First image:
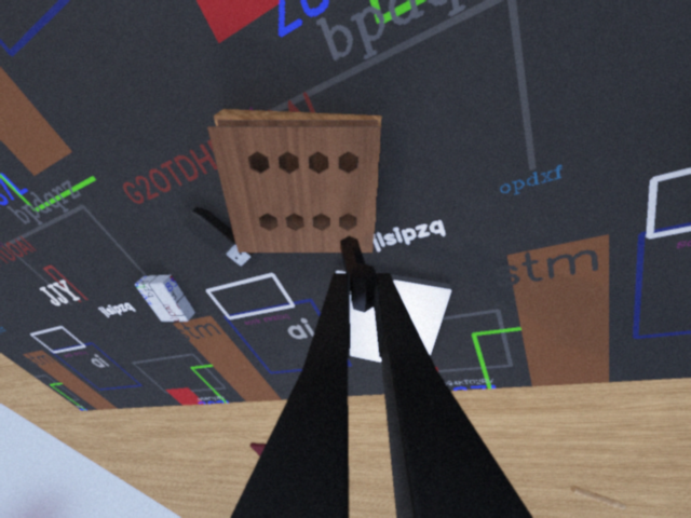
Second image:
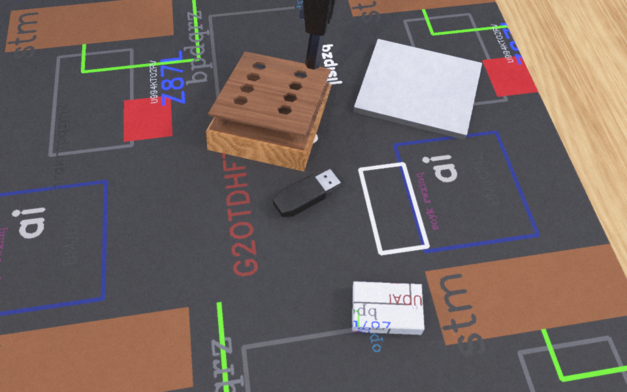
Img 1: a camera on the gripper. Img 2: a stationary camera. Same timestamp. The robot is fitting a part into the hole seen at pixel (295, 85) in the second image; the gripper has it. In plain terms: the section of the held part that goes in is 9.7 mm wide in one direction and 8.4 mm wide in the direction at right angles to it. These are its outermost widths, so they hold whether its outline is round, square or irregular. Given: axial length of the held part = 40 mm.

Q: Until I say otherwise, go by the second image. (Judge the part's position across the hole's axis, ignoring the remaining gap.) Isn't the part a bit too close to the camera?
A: No
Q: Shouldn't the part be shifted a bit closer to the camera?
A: Yes
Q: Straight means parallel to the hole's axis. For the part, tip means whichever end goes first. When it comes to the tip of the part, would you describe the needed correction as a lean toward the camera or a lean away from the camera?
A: Away
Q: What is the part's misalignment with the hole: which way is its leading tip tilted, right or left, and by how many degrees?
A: Left, 5 degrees
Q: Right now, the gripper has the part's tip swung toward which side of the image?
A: Left
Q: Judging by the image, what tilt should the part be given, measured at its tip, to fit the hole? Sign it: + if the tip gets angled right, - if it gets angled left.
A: 5°
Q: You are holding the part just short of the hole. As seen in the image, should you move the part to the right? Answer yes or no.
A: No
